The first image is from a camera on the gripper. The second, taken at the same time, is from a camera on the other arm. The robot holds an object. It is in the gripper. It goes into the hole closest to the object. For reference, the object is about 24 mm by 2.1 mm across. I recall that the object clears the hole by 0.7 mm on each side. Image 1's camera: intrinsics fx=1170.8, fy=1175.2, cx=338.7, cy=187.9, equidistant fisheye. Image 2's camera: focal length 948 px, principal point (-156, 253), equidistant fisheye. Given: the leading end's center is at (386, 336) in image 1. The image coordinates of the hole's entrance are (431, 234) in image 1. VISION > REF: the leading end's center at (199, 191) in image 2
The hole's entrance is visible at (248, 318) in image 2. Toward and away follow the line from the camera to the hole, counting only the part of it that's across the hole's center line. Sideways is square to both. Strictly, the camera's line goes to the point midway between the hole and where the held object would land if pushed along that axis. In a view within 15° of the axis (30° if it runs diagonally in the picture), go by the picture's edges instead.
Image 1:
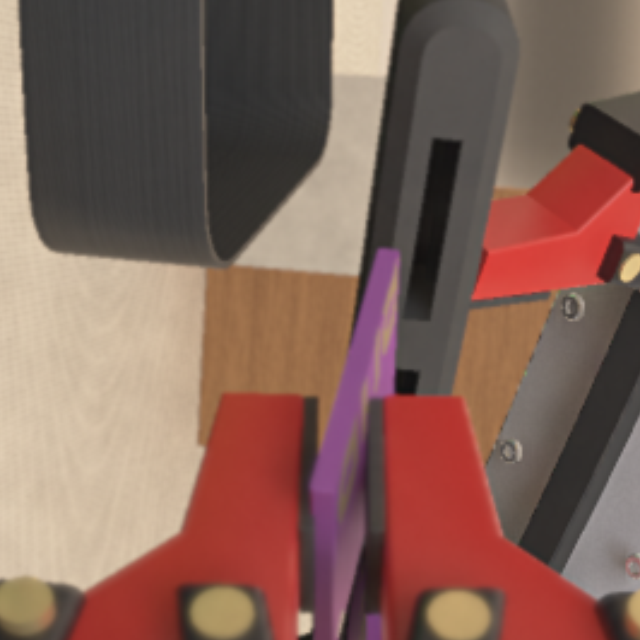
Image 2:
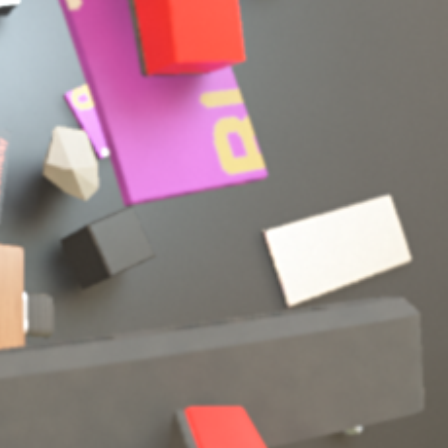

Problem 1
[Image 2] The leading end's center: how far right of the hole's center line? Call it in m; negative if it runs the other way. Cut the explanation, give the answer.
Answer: -0.005
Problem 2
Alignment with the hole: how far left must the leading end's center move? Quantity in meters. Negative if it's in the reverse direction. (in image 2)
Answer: -0.005
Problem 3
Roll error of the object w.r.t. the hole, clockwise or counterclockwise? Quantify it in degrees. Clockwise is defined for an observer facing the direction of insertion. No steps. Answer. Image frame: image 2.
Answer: 5° counterclockwise
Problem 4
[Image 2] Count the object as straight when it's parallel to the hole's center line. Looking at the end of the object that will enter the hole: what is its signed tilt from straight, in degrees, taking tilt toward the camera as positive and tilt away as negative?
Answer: 5°
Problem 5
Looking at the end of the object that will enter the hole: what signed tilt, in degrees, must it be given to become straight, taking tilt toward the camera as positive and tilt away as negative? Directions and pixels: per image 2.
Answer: -5°
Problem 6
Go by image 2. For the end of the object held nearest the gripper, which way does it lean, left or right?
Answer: left
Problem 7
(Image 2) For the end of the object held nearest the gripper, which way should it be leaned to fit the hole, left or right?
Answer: right
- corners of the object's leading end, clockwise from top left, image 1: (379, 246), (399, 249), (392, 415), (374, 413)
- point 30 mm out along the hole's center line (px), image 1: (446, 397)
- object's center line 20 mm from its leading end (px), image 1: (350, 476)
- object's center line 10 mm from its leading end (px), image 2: (177, 123)
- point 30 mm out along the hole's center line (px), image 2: (224, 93)
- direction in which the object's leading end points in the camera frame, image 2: [0.23, 0.95, -0.19]
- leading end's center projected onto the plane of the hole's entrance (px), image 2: (212, 320)
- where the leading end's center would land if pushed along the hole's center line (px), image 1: (383, 247)
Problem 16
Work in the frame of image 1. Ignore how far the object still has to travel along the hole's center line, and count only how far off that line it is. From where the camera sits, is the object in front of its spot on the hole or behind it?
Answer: behind
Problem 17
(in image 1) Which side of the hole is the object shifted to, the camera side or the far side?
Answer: The far side, 1 mm.
